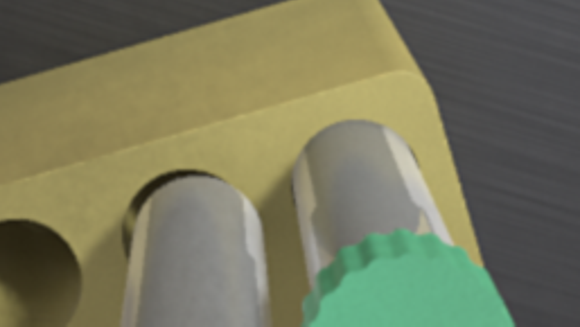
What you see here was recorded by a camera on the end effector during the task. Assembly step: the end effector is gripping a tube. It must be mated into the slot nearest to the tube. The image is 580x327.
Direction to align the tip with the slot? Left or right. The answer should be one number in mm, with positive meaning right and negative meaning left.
-2
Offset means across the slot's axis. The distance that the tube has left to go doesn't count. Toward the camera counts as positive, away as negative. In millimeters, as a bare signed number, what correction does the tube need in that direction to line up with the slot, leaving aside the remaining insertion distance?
-2
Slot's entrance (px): (186, 233)
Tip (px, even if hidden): (198, 238)
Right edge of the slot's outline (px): (251, 236)
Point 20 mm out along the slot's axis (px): (184, 279)
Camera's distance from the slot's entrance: 26.5 cm
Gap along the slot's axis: 7 mm
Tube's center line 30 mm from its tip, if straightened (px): (195, 313)
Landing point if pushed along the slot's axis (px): (198, 225)
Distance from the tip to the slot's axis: 3 mm
